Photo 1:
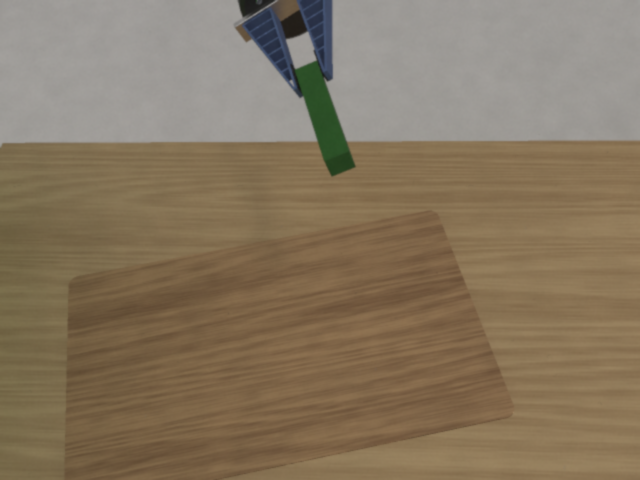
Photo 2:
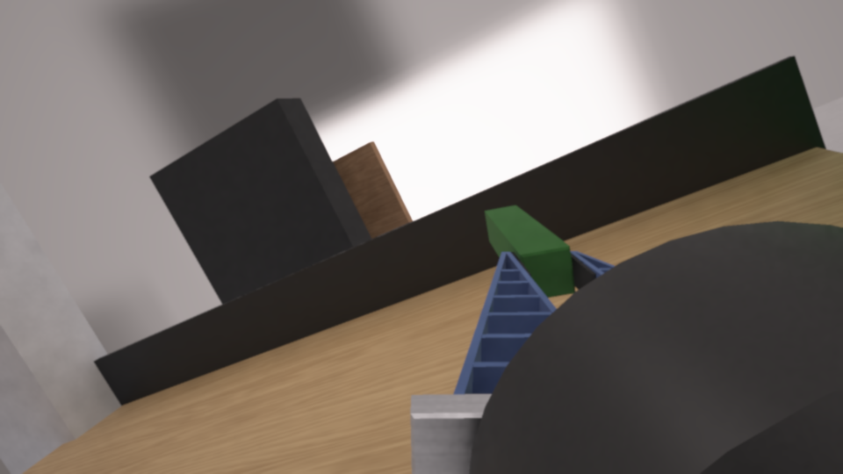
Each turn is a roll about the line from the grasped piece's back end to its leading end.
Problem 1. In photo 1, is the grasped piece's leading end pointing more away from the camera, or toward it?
toward
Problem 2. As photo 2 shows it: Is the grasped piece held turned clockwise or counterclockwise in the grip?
counterclockwise
